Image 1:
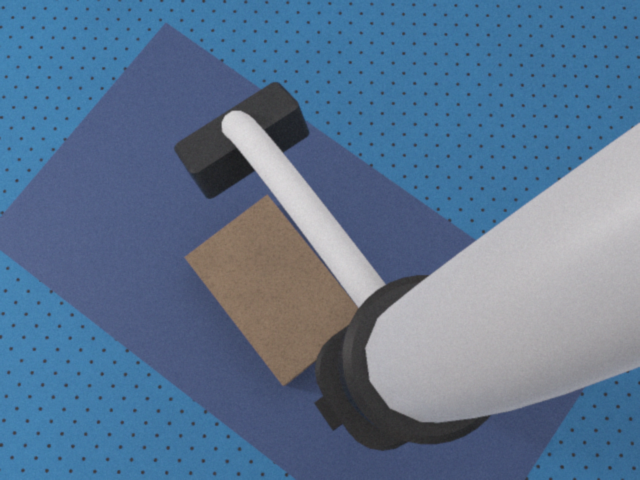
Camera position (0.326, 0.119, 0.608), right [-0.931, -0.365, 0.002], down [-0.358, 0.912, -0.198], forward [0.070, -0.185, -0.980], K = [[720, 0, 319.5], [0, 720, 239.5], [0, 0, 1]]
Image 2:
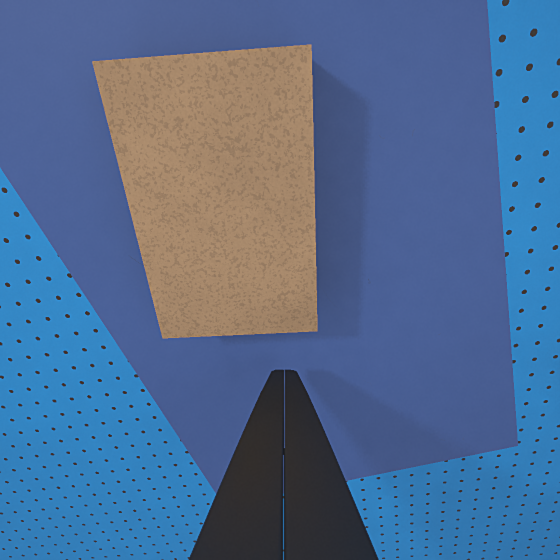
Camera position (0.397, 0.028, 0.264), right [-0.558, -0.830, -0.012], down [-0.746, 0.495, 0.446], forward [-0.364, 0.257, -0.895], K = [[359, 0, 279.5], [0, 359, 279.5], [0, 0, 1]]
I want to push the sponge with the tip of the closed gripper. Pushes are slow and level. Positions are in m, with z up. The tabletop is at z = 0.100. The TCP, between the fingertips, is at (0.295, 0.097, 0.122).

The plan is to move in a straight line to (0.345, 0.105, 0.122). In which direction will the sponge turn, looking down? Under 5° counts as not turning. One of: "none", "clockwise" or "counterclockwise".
clockwise

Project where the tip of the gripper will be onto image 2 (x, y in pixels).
(208, 310)

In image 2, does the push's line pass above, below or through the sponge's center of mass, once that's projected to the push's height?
Below it

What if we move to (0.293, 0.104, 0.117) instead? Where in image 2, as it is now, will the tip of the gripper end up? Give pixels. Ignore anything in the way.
(273, 374)

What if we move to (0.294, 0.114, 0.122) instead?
(258, 388)
